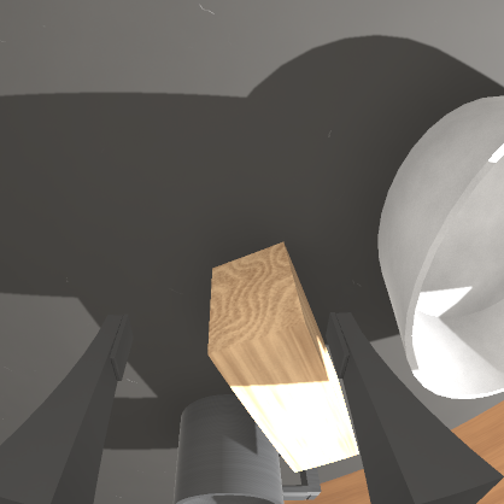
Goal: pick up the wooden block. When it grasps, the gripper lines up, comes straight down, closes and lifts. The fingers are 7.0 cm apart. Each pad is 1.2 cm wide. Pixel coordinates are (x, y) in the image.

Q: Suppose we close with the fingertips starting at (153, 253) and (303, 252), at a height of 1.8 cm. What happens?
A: A finger catches its edge, and pushes it aside.
